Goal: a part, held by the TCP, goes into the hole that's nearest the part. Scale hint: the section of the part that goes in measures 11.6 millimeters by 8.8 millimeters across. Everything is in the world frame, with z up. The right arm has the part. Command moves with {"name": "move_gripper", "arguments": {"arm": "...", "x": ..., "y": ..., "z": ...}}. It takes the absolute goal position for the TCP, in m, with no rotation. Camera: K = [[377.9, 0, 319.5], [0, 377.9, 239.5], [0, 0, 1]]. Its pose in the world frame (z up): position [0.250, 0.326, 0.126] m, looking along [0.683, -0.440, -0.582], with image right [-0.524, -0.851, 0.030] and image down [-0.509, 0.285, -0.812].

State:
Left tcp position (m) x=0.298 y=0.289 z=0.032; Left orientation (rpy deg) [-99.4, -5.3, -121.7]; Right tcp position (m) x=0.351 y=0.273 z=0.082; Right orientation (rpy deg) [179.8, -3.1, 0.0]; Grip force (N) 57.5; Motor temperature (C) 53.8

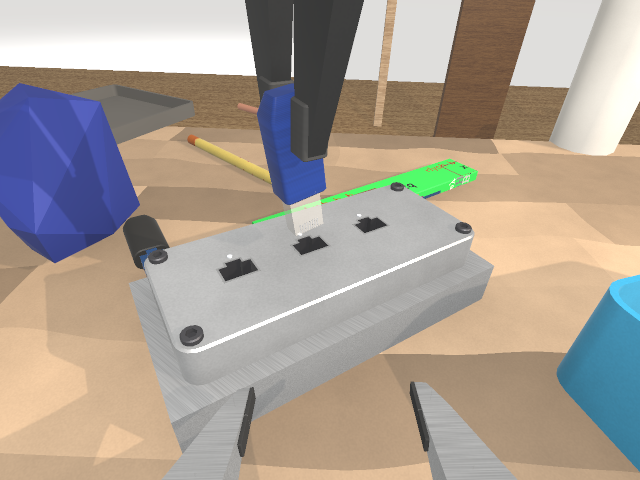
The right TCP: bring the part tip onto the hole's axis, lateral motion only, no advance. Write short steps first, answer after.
Now at x=0.351 y=0.273 z=0.082
Move by x=0.003 y=-0.004 z=0.000
x: 0.351 + 0.003 = 0.354
y: 0.273 - 0.004 = 0.269
z: 0.082 + 0.000 = 0.082
=> {"name": "move_gripper", "arguments": {"arm": "right", "x": 0.354, "y": 0.269, "z": 0.082}}
